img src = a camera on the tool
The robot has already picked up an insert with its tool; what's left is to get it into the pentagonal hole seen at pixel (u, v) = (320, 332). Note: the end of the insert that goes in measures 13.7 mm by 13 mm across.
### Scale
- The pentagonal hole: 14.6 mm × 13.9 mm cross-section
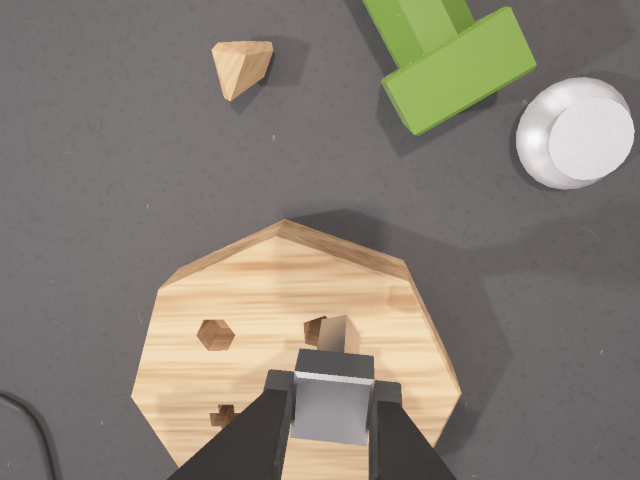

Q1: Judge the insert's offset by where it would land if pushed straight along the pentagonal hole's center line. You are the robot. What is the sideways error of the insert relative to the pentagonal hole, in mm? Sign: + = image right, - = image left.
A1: +6.3 mm
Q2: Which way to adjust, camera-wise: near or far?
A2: Far.
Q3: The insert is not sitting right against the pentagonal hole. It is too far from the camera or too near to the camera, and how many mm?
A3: Too near to the camera, by 12.6 mm.
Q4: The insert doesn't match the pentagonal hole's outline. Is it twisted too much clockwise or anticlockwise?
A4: clockwise
